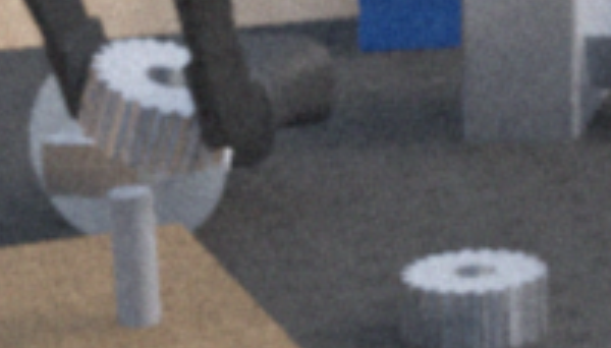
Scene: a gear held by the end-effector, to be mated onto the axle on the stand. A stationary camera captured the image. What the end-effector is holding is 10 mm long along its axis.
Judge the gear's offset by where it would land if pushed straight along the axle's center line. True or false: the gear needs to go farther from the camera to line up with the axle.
True
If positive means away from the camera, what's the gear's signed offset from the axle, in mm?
-7.0 mm
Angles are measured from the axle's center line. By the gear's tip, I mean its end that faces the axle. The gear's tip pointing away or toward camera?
away
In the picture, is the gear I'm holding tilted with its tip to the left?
Yes
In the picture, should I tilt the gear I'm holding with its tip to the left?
No
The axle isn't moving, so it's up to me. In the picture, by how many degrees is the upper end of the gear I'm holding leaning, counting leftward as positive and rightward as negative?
-17°
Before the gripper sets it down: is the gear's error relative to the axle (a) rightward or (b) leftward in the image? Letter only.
a
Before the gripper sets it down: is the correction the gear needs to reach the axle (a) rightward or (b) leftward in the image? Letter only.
b
